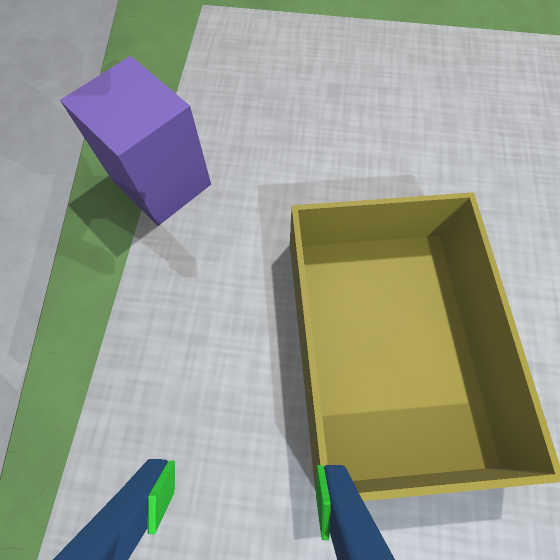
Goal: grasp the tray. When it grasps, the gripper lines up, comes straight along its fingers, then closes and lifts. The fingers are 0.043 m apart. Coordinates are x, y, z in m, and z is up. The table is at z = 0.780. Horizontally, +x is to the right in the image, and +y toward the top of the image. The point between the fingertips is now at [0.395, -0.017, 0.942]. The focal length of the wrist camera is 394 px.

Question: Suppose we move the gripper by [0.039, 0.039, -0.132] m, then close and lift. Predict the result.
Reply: It's held firmly, and lifts cleanly.
